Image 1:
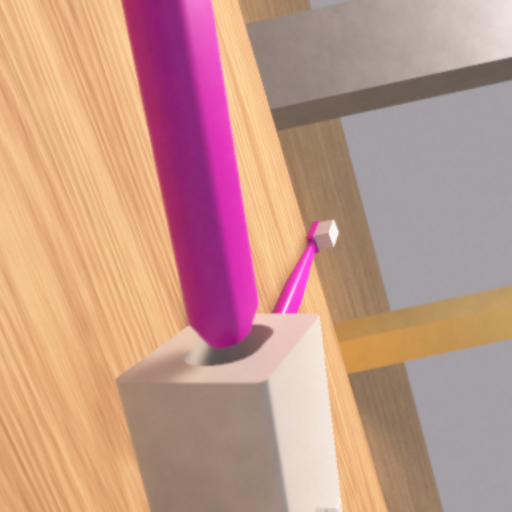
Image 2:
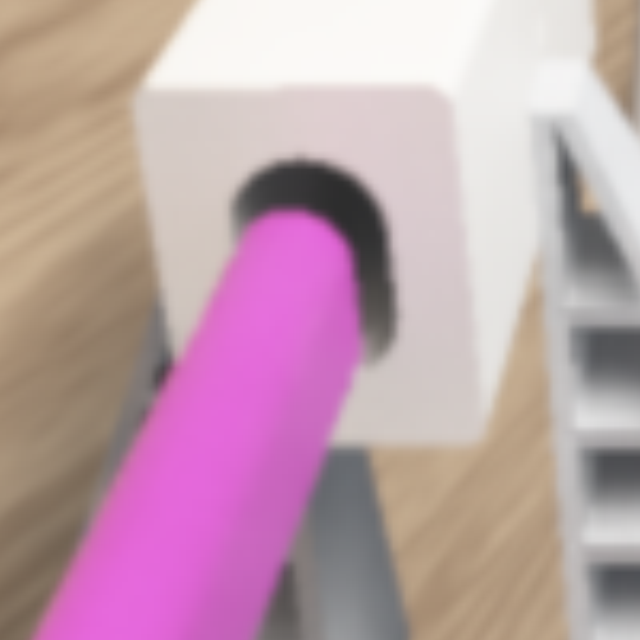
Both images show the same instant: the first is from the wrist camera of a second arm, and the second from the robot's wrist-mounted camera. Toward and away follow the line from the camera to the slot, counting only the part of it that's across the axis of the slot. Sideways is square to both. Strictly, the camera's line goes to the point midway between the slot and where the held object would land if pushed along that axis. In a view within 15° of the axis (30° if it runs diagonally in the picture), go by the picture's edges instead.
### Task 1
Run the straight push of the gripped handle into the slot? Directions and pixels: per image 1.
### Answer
Yes. It's lined up and straight, so push it straight in.
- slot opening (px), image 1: [230, 343]
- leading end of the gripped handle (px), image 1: [229, 337]
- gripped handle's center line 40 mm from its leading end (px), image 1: [174, 30]
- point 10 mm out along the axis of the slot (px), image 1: [218, 277]
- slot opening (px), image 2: [314, 271]
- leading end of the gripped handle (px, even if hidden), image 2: [311, 277]
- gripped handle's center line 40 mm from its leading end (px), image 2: [152, 633]
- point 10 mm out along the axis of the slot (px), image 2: [281, 345]
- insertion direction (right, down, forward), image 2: [0.00, -0.49, 0.87]
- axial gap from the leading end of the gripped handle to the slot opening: 1 mm
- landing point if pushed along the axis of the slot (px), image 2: [314, 271]
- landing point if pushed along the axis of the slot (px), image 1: [230, 343]
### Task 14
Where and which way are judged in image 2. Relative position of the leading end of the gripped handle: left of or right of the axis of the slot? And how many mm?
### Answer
0 mm
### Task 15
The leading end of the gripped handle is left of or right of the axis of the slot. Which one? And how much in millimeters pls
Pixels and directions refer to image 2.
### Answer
0 mm
